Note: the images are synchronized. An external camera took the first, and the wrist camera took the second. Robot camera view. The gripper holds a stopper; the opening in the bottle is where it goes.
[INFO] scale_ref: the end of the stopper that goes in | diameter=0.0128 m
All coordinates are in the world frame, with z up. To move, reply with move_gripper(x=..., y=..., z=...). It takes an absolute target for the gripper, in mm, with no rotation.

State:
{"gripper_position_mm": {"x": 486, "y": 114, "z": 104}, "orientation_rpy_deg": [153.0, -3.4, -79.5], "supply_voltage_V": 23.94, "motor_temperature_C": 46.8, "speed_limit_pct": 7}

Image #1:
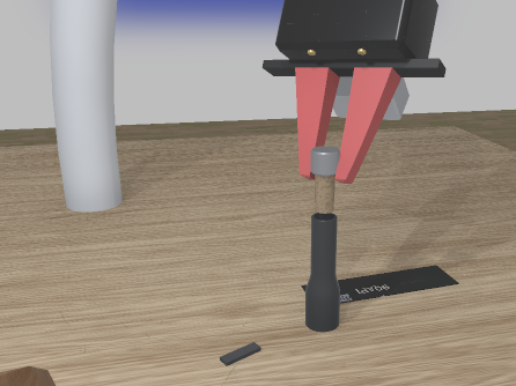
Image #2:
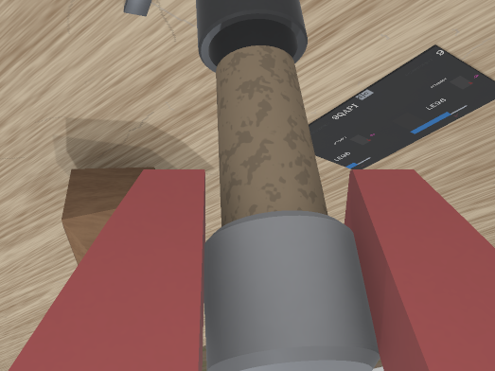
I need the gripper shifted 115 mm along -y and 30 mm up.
move_gripper(x=486, y=-1, z=134)
